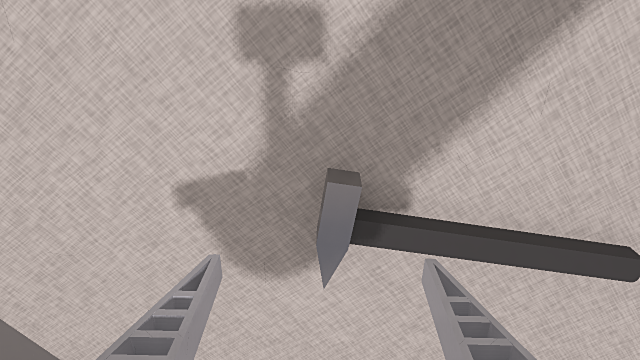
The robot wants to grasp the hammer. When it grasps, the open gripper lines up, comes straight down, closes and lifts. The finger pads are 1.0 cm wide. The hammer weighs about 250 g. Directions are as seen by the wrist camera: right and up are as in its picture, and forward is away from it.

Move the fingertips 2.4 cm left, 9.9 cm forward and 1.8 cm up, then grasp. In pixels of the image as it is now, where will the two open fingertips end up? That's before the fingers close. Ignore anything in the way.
[222, 201] and [341, 203]

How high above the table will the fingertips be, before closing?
1.5 cm

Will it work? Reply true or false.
false

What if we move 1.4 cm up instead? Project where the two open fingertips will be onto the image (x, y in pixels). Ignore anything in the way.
[221, 228] and [423, 232]

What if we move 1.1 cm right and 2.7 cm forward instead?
[262, 252] and [432, 255]
